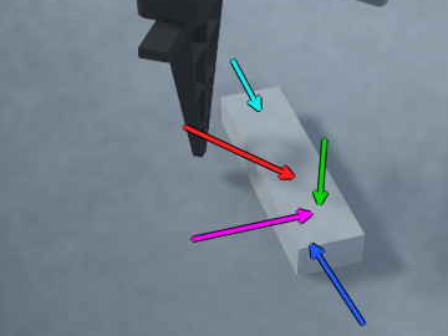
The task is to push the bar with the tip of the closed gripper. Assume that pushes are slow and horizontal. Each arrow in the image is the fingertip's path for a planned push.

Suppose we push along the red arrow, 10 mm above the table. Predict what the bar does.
It slides, and turns clockwise by about 15° (seen from above).
